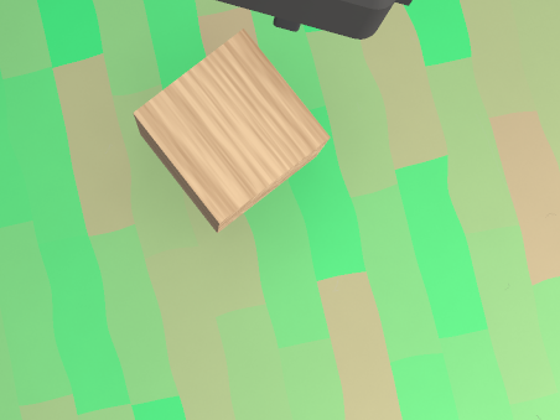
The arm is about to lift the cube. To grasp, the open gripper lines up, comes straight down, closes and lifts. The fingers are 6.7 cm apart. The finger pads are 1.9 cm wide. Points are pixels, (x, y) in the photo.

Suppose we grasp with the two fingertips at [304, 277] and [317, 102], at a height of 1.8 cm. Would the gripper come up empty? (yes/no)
yes
